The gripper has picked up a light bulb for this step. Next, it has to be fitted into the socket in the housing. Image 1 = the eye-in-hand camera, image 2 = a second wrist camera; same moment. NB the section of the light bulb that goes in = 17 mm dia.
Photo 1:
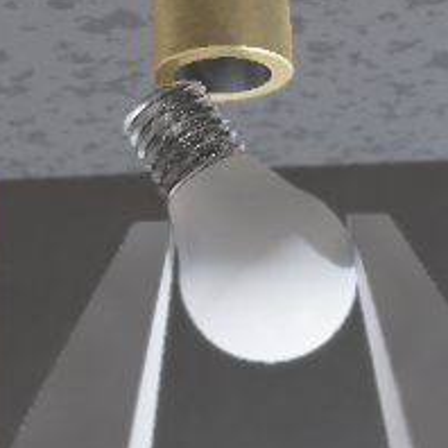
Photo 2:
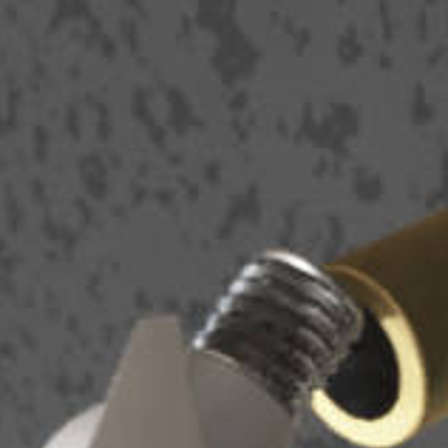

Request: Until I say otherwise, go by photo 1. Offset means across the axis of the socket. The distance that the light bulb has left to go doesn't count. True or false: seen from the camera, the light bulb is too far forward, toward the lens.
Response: False
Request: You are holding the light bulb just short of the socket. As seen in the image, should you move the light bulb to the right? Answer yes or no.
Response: Yes
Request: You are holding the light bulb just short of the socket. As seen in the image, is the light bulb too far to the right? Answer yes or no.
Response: No
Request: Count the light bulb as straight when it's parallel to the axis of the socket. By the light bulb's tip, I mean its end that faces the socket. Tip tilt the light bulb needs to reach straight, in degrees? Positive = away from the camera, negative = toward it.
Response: -3.8°
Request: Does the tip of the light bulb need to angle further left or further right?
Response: Further right
